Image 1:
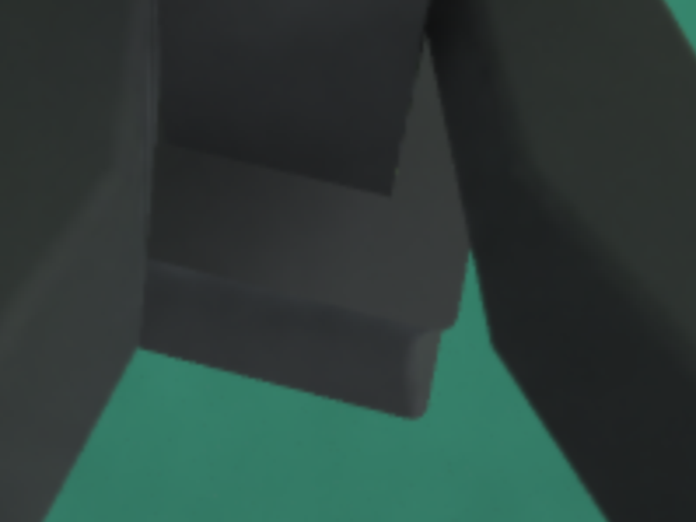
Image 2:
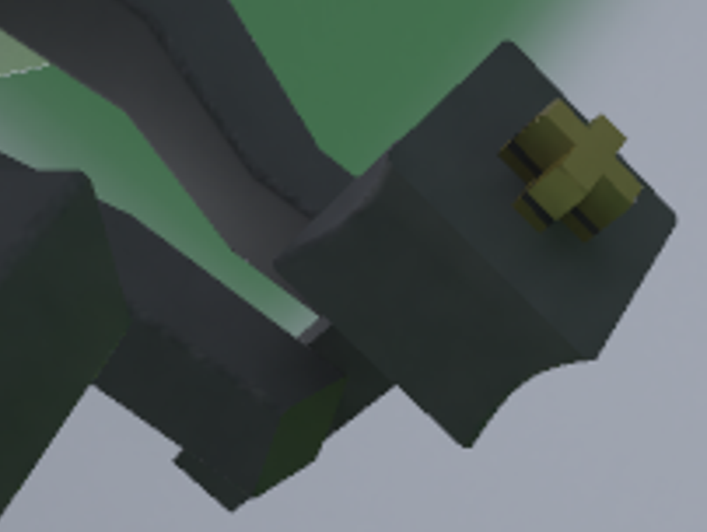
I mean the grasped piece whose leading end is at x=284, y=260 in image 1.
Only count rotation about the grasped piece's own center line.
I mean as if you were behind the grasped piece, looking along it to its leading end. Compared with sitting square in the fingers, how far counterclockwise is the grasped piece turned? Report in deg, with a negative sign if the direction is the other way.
-15

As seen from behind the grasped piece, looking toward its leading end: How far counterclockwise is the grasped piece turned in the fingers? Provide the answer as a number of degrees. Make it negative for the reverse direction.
-15
